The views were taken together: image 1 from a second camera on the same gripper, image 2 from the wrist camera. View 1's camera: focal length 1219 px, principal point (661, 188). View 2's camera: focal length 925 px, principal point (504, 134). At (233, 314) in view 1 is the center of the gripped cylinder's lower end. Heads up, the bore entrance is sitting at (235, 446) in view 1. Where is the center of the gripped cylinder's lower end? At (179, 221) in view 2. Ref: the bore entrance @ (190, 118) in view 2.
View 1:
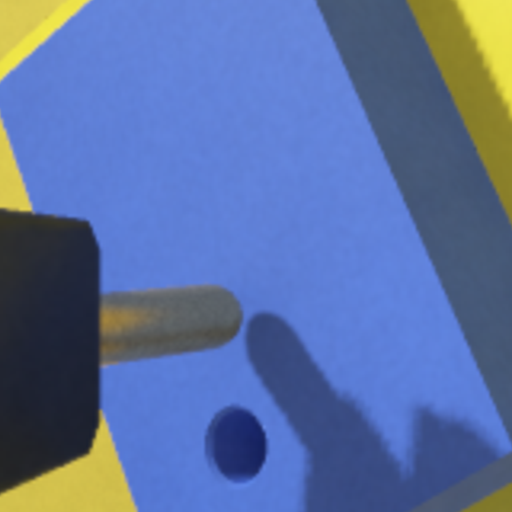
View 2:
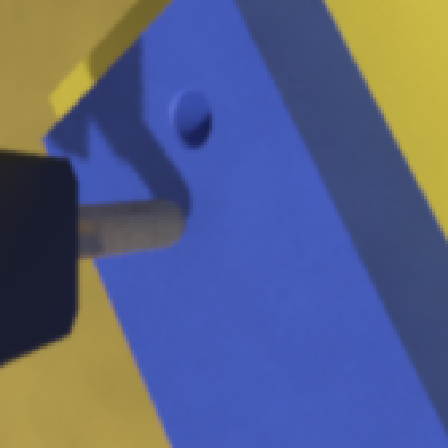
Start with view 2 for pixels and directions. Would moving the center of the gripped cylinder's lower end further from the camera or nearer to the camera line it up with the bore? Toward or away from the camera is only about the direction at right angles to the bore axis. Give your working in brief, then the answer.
View 2: leading end at (179, 221), bore at (190, 118)
View 1: leading end at (233, 314), bore at (235, 446)
Let g be the gap along the axis, d the offset away from view 2's camera, and s the offset downward in view 2
s ≈ 10.4 mm
In view 2 it looks 1.8 mm out along the axis: 0.76 g + 0.65 d - 0.04 s = 1.8
In view 1 it looks -0.9 mm out along the axis: 0.71 g - 0.7 d - 0.08 s = -0.9
Solving: g = 1.5 mm, d = 1.6 mm
Final answer: Nearer
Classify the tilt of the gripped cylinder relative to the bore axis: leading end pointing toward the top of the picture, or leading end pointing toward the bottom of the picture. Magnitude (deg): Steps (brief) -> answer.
Leading end at (179, 221)
10 mm back along its center line: (95, 230)
If it were straight, that would be at (92, 237)
The difference has a component of 6.4 px toward the top of the picture
At about 10.66 px/mm, that's 6.4 / 10.66 = 0.6 mm
Its back end leans asin(0.6 / 10) = 3° that way, so its leading end points toward the bottom of the picture
Final answer: Down, 3 degrees
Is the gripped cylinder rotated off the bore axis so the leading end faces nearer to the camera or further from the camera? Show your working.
If it were straight, the gripped cylinder would be seen about 51° from end-on
It's seen about 48° from end-on
Its back end leans 51 - 48 = 3° nearer to the camera, so its leading end points further from the camera
Final answer: Further
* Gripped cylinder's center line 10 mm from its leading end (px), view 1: (123, 326)
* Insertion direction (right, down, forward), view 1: [0.43, 0.06, 0.90]
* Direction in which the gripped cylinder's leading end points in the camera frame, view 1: [0.47, 0.00, 0.88]
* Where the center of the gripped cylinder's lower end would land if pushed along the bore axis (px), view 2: (191, 219)
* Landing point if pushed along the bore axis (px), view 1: (247, 313)
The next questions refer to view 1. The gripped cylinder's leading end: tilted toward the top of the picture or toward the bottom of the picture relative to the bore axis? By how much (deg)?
Up, 3 degrees
